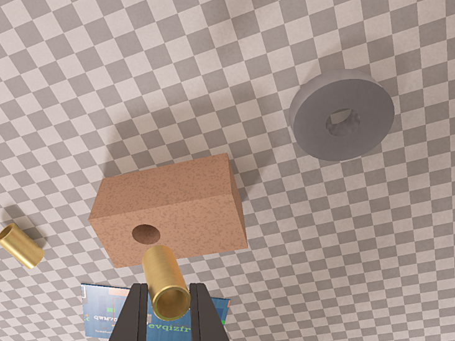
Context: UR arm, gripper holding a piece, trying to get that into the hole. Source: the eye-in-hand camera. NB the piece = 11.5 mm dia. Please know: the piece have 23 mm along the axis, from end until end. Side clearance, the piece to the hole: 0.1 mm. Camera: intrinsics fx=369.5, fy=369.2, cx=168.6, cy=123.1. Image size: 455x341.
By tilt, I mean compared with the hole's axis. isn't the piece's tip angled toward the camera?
no

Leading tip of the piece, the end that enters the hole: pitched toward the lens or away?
Away

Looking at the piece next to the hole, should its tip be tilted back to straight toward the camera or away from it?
Its tip should be tilted back toward the camera.

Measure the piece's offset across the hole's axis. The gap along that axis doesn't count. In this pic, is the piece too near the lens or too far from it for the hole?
Too near

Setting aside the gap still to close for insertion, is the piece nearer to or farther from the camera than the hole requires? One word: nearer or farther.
nearer

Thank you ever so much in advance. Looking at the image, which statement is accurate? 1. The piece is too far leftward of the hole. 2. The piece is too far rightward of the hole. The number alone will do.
2

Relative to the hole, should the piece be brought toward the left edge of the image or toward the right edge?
It should be brought toward the left edge.

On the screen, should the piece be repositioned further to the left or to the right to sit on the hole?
It should be repositioned further to the left.

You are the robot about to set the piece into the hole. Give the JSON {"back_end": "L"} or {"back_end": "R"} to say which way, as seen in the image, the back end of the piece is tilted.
{"back_end": "R"}

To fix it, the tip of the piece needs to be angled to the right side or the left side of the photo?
It needs to be angled to the right side.
